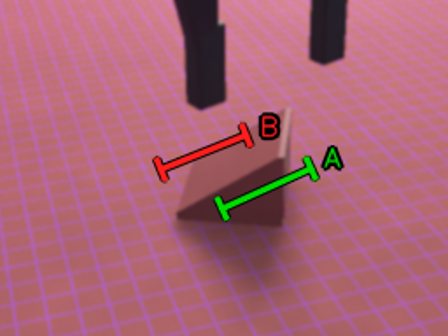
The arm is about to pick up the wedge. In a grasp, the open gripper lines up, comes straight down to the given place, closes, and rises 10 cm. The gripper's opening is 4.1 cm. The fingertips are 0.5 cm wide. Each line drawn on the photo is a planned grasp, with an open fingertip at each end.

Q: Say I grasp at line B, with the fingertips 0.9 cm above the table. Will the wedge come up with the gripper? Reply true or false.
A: false
